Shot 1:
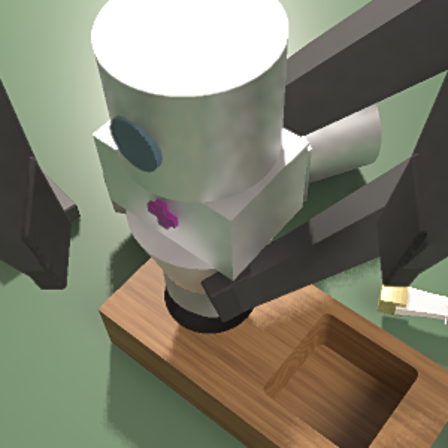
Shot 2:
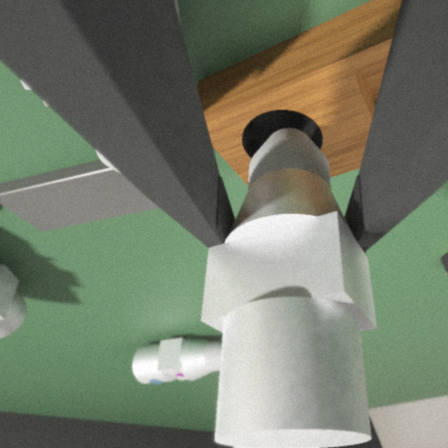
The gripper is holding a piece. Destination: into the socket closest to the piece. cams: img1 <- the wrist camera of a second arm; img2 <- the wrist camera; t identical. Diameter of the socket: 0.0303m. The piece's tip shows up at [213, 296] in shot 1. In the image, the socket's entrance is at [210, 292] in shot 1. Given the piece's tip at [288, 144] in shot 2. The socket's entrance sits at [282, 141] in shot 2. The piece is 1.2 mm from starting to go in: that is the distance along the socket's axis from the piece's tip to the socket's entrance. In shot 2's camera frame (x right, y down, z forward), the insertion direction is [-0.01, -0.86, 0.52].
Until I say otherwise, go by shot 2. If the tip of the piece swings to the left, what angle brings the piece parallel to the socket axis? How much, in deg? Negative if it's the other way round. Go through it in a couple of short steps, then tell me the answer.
Tip at [288, 144]
50 mm back along its center line: [290, 261]
If it were straight, that would be at [290, 261]
The difference has a component of 0.2 px to the right
At about 3.23 px/mm, that's 0.2 / 3.23 = 0.1 mm
Its tail end leans asin(0.1 / 50) = 0° that way
So: 0

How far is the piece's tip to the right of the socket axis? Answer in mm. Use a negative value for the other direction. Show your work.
Tip at [288, 144], socket at [282, 141]
Gap along the axis ≈ 1.2 mm
Pushed straight in, it lands at [288, 142]
Its miss has a component of 6.4 px to the right
Scale that way ≈ 2.67 px/mm
Offset = 6.4 / 2.67 = 2.4 mm
So: 2.4
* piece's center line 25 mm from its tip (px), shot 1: [209, 251]
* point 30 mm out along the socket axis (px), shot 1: [204, 237]
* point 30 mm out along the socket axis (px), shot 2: [282, 206]
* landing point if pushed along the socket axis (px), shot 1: [213, 298]

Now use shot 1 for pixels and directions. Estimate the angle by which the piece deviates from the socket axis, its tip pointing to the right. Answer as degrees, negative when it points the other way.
0
